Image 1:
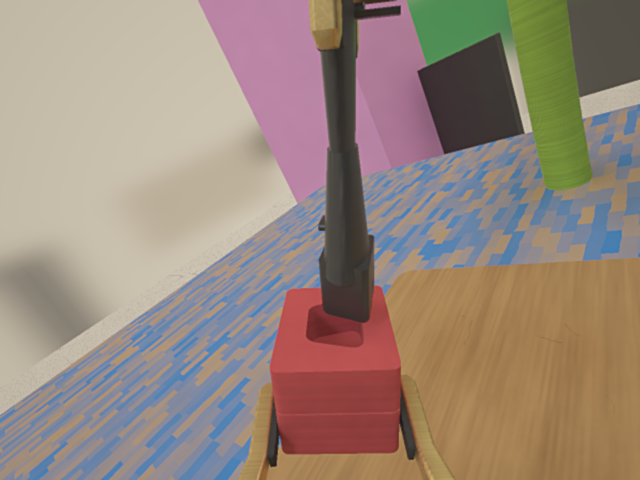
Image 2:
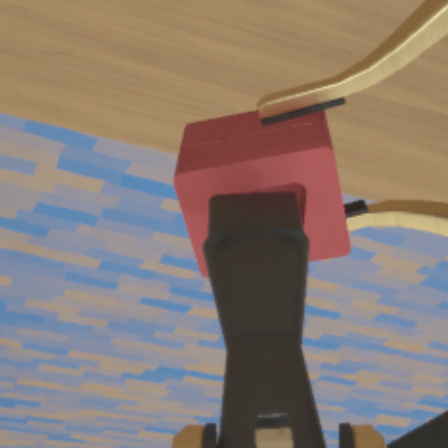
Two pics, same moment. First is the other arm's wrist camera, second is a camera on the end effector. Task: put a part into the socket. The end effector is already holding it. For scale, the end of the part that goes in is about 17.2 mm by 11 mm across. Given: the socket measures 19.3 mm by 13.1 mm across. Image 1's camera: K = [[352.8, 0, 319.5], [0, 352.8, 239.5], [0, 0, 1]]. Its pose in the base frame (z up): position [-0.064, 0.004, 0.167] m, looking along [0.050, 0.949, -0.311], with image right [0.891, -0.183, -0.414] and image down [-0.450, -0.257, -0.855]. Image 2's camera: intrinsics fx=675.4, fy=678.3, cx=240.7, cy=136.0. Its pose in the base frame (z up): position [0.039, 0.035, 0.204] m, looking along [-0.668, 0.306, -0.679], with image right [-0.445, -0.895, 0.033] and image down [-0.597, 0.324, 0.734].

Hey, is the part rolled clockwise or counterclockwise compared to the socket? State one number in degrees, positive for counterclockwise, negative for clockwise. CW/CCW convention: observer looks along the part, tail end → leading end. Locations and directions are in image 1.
-10
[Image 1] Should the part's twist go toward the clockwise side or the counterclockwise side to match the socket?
counterclockwise
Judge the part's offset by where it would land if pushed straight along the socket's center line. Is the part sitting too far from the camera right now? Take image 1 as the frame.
Yes
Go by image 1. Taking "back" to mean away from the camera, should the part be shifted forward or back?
forward
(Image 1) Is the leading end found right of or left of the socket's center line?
Right
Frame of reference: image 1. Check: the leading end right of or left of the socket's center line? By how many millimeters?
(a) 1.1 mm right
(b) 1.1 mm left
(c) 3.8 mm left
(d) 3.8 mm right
d
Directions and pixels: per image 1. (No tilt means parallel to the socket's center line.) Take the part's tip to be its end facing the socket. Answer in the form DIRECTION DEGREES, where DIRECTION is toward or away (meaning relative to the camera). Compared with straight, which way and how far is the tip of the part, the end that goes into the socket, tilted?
away 3
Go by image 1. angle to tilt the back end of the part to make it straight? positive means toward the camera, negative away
-3°
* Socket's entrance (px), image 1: (334, 321)
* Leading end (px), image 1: (349, 299)
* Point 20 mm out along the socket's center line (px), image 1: (329, 244)
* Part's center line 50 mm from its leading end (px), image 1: (339, 65)
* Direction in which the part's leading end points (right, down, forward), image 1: [0.07, 0.90, 0.42]
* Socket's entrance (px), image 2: (264, 216)
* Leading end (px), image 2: (253, 215)
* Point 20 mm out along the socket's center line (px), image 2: (265, 277)
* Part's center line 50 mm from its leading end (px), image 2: (270, 425)
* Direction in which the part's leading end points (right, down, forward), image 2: [-0.03, -0.44, 0.90]
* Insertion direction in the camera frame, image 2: [0.02, -0.45, 0.89]
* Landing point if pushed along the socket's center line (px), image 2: (253, 201)
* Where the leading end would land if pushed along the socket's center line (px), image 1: (350, 317)
